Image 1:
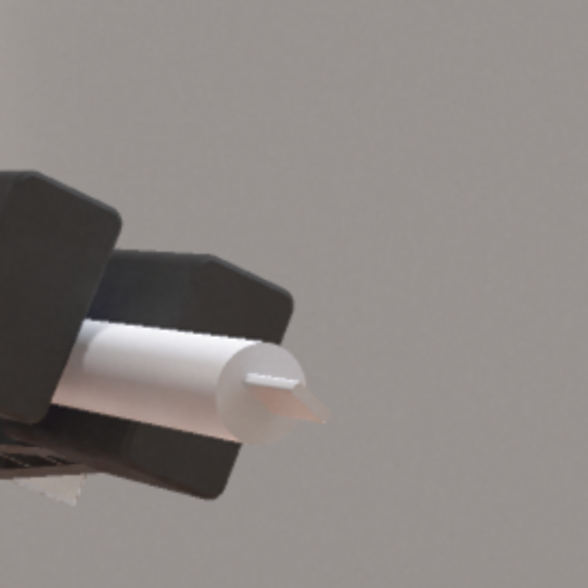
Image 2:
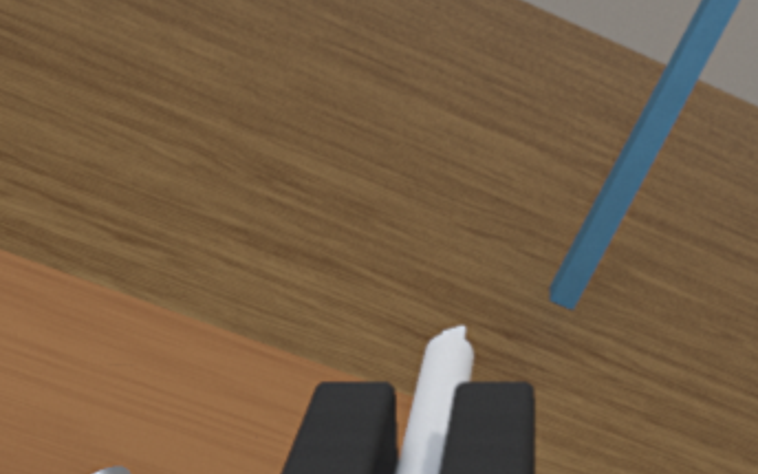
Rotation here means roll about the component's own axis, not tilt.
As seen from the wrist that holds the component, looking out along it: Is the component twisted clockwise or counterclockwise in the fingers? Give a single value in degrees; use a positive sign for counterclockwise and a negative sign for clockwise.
+18
